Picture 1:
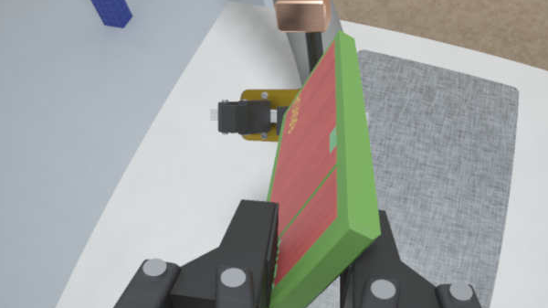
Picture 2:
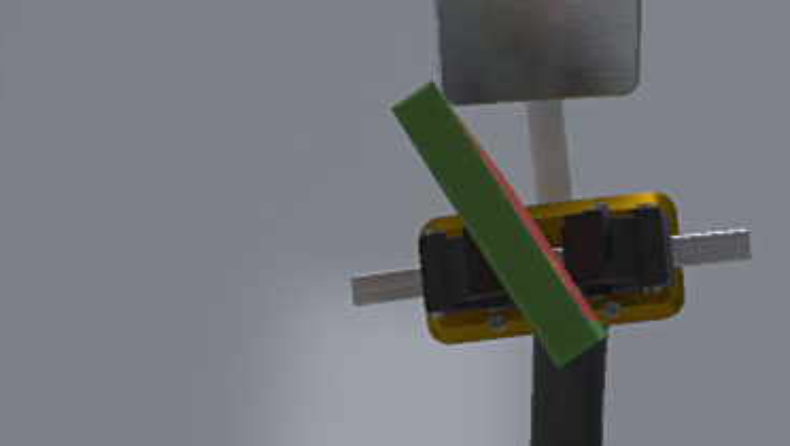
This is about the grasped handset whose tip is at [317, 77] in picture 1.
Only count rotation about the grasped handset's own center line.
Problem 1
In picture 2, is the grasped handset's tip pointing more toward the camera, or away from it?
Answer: Toward

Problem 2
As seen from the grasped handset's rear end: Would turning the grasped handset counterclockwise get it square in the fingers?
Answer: Yes

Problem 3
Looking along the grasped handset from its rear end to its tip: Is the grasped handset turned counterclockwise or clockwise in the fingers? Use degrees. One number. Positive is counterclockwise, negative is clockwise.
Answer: -27.2

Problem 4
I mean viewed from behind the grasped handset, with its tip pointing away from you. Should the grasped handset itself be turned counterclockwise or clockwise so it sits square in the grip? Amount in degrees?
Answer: Counterclockwise, 27.2 degrees
